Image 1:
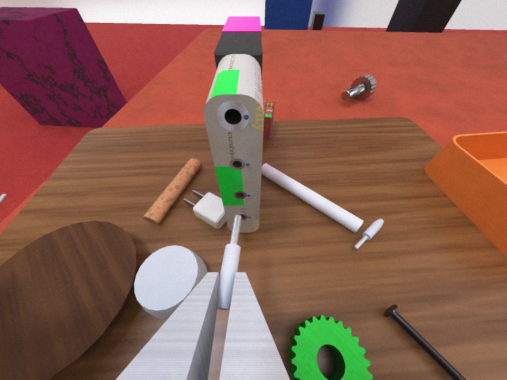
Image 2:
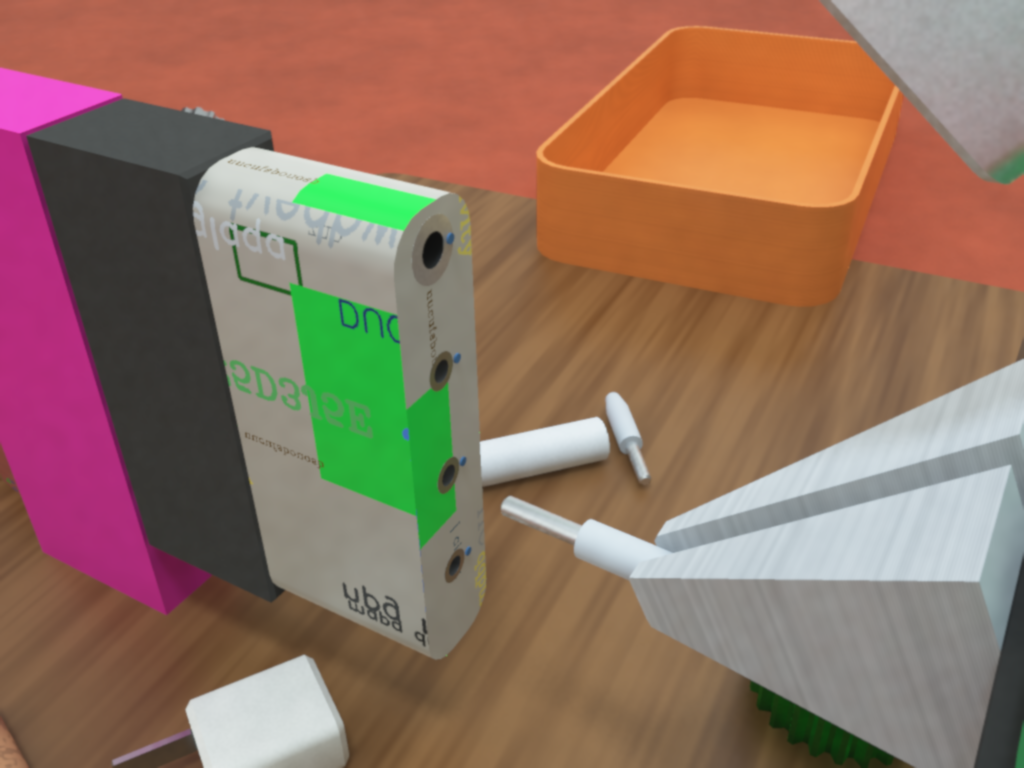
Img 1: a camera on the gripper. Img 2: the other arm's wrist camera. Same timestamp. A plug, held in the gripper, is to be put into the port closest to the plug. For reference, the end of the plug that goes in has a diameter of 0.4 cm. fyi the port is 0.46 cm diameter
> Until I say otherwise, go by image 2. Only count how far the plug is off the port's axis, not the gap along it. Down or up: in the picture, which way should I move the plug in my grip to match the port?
up
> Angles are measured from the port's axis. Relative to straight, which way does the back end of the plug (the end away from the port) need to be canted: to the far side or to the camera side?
Far side
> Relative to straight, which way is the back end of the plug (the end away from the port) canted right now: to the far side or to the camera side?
Camera side
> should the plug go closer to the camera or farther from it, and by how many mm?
closer to the camera, 1 mm
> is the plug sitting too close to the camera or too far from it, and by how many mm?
too far from the camera, 1 mm
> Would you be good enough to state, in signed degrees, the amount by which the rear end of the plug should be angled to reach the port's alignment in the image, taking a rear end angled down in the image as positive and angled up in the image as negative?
-2°
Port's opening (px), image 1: [240, 195]
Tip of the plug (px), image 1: [238, 216]
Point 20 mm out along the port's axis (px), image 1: [238, 225]
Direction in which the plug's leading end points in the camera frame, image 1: [0.09, -0.75, 0.66]
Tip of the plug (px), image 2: [505, 504]
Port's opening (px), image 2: [448, 475]
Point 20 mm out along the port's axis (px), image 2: [537, 508]
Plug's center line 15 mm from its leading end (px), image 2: [571, 532]
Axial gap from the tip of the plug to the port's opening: 13 mm
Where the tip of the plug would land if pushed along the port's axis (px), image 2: [447, 483]
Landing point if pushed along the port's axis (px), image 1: [239, 196]
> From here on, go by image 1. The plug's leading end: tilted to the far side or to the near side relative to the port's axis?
Far side
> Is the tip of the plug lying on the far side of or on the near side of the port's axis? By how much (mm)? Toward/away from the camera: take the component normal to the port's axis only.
2 mm to the far side
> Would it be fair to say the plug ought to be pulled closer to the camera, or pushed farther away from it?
pulled
